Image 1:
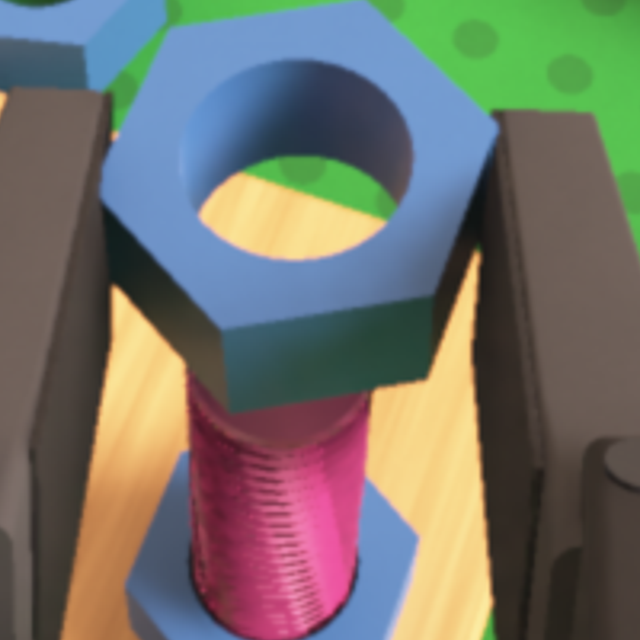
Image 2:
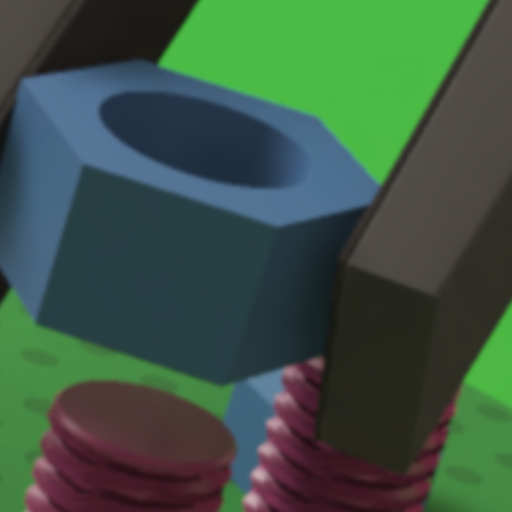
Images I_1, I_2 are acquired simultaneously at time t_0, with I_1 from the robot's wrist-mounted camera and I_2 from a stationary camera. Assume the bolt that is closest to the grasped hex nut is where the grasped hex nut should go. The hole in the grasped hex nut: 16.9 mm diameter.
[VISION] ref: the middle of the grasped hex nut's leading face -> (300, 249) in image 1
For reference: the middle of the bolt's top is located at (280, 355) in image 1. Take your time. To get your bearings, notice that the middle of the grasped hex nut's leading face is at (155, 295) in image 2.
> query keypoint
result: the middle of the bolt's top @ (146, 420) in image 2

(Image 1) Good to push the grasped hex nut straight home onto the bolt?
No. Tilt the grasped hex nut's top 2.4 degrees right and 2.5 degrees closer to the camera, pivoting on its bottom. Shift the grasped hex nut 1.2 mm left and 3.6 mm closer to the camera. Then guide it straight on.
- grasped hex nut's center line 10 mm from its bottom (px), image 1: (297, 182)
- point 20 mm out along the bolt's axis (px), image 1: (284, 241)
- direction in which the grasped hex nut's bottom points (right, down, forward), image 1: [0.01, 0.57, 0.82]
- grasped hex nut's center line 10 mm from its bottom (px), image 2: (192, 180)
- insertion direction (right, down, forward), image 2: [-0.21, 0.89, 0.40]
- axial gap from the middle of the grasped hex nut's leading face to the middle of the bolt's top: 11.7 mm
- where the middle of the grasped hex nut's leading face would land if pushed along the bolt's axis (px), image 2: (117, 427)
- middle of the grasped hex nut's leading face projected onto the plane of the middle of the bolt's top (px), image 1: (296, 315)

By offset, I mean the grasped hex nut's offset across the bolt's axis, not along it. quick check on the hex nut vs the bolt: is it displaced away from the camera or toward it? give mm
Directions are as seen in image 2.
toward the camera, 3.2 mm

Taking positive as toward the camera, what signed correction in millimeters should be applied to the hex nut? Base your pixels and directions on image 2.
-3.2 mm
